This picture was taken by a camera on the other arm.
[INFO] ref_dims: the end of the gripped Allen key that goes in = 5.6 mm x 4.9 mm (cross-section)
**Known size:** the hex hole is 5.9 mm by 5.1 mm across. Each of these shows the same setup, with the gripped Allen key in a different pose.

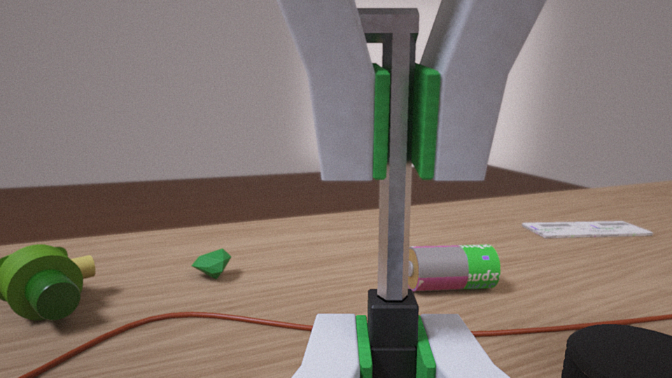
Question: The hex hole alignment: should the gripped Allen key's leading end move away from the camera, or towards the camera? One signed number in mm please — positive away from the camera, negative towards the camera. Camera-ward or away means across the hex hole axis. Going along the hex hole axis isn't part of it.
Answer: 0.0

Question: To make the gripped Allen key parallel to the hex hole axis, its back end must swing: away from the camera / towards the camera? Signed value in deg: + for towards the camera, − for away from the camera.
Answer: 0

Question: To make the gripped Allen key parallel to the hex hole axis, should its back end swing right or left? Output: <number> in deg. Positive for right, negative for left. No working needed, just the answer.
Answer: 0

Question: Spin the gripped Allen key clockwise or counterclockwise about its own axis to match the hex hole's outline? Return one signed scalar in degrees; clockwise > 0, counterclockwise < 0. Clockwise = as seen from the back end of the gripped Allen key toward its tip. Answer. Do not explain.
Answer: 0

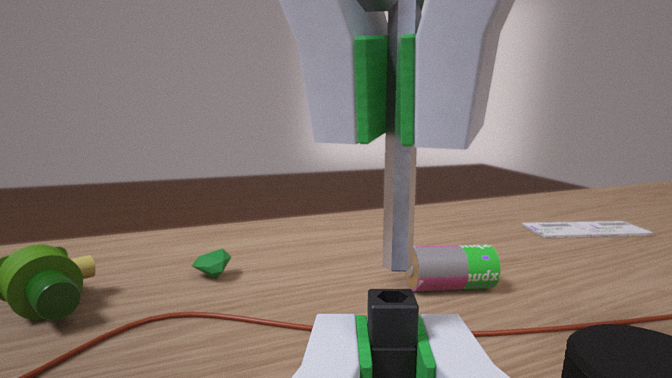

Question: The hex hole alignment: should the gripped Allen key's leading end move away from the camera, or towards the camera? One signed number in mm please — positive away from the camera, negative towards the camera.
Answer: -1.3

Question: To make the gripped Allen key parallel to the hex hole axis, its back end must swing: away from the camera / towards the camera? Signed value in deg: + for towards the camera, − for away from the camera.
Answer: 0

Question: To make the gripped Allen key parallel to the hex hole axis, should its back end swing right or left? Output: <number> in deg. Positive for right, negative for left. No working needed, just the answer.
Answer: 0

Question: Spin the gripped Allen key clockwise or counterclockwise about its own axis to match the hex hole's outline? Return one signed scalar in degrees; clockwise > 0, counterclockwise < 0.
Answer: -1

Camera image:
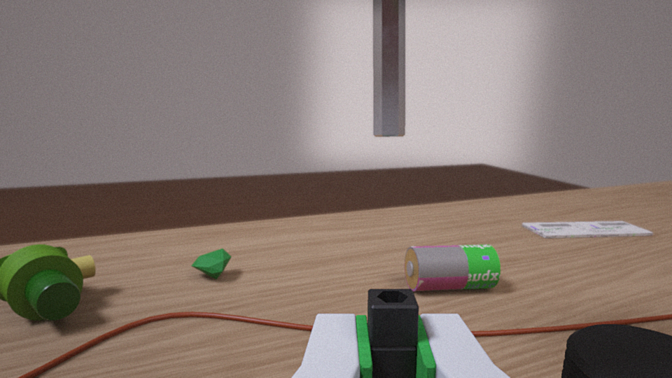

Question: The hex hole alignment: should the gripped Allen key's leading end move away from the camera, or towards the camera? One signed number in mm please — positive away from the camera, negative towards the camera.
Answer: -1.0

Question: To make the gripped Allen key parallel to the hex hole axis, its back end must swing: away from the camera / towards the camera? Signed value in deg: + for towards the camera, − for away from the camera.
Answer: 6

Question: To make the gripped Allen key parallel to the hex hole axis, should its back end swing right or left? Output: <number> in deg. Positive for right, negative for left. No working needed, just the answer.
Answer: 1

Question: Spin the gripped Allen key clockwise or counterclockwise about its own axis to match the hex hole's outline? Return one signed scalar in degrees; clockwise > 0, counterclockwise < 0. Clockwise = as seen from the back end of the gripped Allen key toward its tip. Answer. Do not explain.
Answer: -2

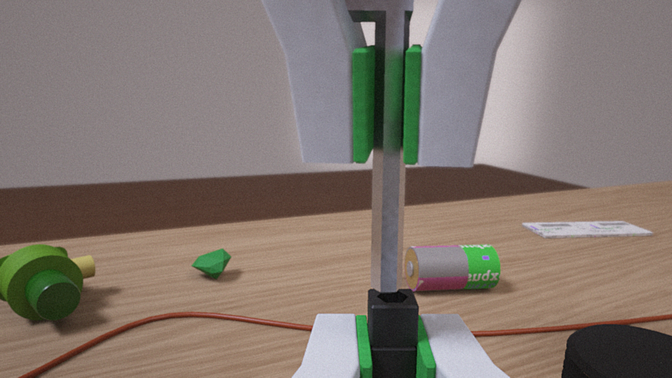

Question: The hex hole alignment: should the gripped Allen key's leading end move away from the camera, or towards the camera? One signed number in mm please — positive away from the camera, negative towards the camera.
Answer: 3.2

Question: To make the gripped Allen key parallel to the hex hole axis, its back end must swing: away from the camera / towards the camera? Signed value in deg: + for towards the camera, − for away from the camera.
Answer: 0

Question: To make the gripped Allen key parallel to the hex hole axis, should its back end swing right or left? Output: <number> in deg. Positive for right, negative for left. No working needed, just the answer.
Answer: 0

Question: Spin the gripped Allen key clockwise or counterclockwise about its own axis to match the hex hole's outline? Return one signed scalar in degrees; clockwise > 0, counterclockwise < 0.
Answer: 3

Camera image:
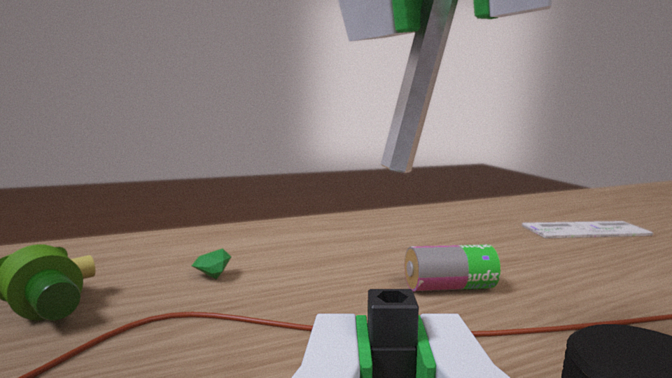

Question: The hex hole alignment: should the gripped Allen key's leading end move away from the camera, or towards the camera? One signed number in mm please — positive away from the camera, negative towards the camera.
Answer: -1.1

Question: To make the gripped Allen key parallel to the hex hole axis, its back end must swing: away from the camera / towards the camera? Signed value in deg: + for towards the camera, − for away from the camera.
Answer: 2

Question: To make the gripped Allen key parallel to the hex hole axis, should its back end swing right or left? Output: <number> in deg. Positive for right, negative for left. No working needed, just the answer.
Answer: -13

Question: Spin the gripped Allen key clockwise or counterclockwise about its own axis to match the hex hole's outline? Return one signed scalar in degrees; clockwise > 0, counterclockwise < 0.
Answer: -1

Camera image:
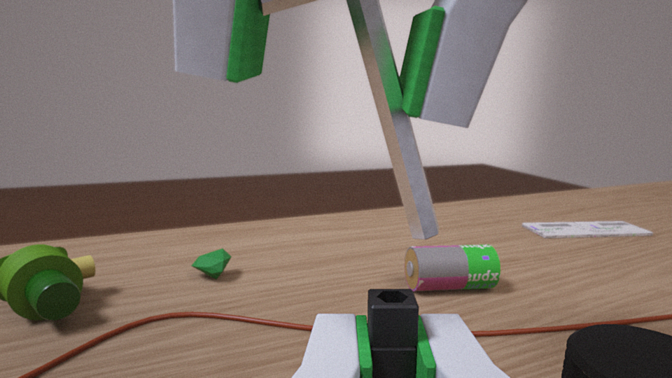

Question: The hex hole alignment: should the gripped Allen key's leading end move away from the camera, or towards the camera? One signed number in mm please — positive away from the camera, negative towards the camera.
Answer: -4.4

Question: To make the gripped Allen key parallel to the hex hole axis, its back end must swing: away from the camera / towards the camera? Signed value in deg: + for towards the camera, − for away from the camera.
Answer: -5

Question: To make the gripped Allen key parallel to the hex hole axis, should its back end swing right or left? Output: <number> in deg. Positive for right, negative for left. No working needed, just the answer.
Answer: 16

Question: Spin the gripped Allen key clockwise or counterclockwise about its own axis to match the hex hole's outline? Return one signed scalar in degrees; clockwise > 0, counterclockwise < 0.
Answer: 15

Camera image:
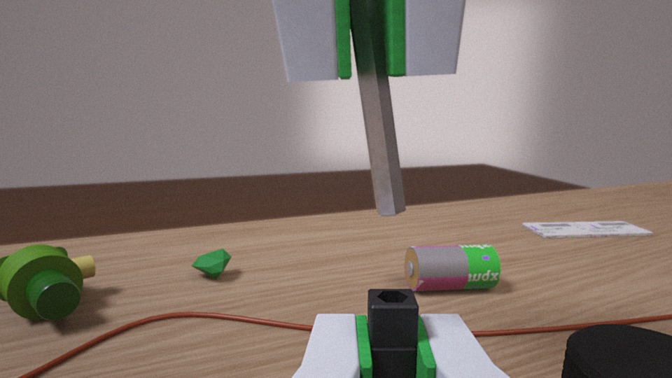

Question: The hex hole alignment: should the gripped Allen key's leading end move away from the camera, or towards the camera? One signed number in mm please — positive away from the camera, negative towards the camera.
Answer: -3.0

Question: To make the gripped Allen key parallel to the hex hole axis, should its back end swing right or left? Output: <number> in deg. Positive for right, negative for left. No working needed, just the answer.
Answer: 9

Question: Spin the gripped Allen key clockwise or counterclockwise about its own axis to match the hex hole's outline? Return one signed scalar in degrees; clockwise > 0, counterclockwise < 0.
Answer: -22

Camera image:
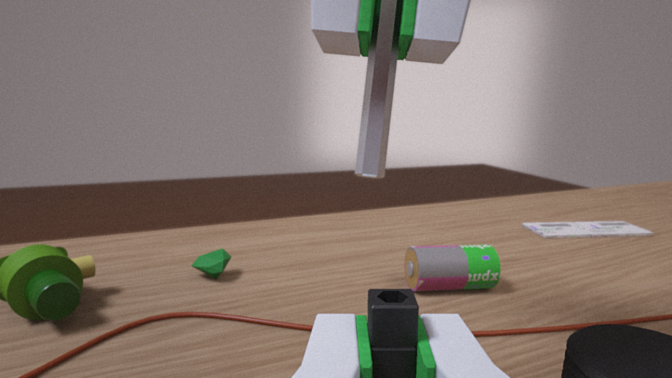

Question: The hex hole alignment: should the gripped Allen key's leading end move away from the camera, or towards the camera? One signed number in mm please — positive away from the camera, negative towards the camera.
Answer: -5.5

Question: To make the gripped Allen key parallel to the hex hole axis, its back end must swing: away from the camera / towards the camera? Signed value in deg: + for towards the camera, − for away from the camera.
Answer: 14

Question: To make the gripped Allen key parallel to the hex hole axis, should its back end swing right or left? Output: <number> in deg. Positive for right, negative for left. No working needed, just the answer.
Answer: -5

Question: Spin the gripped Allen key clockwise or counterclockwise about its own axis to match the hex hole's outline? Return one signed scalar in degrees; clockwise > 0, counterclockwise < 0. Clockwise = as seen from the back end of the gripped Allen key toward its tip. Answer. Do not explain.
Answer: -5
